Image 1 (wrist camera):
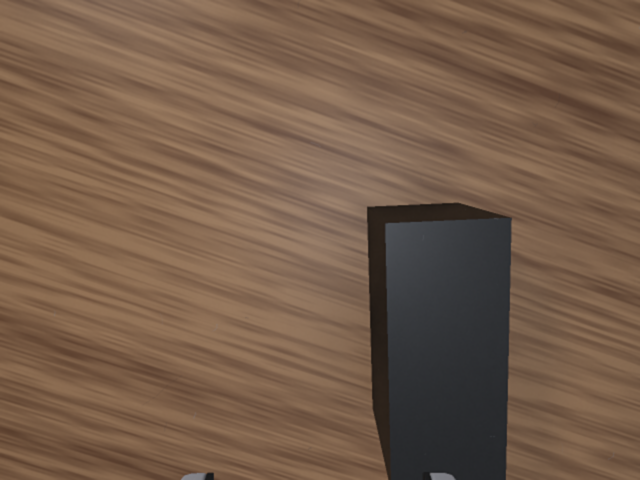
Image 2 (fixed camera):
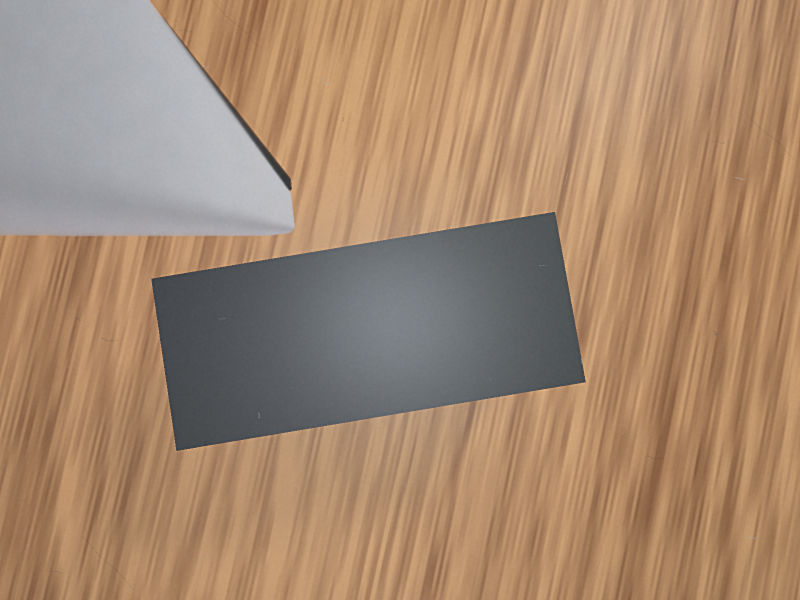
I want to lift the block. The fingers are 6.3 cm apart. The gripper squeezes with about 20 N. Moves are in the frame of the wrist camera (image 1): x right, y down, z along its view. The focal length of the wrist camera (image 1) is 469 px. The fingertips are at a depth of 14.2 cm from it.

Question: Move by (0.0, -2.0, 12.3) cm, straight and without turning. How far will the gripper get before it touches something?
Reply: About 7.0 cm

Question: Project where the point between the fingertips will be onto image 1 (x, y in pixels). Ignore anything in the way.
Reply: (318, 332)

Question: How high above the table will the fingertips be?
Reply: 2.3 cm

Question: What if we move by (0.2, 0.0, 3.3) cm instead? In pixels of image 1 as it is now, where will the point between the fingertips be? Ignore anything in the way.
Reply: (323, 434)

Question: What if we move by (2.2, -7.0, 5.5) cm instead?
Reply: (372, 245)

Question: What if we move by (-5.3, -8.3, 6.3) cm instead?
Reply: (196, 216)

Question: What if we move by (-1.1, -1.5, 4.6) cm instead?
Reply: (291, 385)

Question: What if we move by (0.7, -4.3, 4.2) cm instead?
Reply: (337, 314)

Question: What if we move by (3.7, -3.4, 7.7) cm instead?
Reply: (398, 322)
